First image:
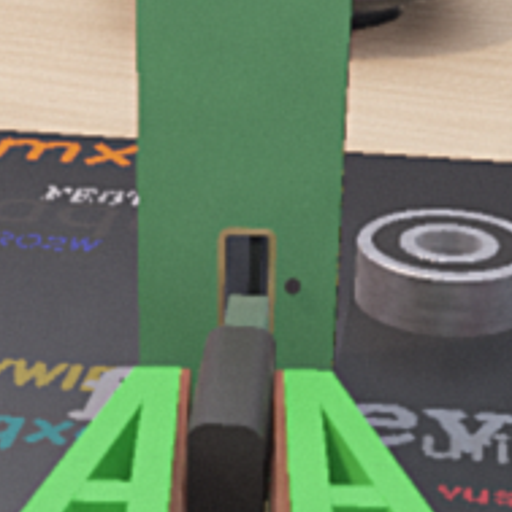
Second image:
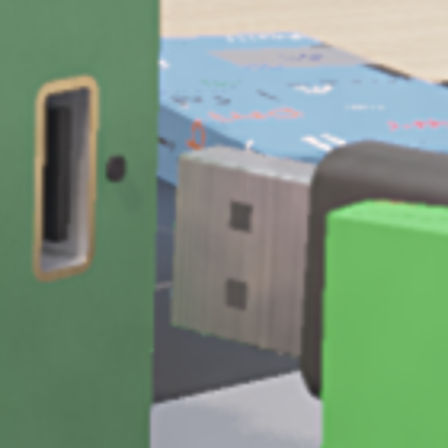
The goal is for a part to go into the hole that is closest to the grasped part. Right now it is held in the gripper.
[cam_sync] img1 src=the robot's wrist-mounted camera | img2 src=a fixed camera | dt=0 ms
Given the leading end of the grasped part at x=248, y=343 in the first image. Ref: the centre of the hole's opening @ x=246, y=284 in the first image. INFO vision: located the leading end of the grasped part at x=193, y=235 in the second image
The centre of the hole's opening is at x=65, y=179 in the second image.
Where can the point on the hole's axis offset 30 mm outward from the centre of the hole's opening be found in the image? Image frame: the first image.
x=240, y=405
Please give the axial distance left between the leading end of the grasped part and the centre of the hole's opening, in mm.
10.7
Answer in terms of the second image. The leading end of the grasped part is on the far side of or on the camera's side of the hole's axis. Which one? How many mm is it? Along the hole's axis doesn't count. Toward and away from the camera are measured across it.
1.1 mm to the far side
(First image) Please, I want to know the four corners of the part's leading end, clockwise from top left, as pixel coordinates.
x=229, y=294, x=270, y=296, x=267, y=391, x=227, y=389
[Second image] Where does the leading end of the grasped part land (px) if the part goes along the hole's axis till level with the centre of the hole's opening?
x=69, y=212
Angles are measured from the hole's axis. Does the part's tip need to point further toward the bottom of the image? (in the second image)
Yes
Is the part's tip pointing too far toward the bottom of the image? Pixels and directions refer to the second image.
No
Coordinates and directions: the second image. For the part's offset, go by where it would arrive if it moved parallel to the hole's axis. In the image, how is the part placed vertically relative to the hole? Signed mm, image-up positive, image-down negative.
-2.3 mm
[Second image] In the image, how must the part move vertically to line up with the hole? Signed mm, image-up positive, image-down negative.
+2.3 mm
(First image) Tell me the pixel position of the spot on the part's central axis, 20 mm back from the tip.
x=234, y=433
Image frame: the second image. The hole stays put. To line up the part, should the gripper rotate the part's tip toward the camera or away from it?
Rotate the tip 3° toward the camera.
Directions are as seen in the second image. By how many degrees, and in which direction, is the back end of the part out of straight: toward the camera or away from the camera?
3°, toward the camera
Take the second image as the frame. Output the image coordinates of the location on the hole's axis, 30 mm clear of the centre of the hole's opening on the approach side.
x=438, y=243
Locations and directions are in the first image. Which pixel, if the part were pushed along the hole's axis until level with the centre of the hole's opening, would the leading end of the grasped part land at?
x=250, y=303
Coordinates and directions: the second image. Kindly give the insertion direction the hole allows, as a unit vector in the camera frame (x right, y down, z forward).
[-0.67, -0.15, 0.73]
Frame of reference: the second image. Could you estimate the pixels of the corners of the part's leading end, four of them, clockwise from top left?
x=175, y=153, x=219, y=144, x=211, y=315, x=167, y=326
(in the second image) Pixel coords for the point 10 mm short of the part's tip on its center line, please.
x=312, y=262
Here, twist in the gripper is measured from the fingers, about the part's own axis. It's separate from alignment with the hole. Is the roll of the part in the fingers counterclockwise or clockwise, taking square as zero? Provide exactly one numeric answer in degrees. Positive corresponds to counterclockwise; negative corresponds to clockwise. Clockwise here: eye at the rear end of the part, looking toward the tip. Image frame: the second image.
0
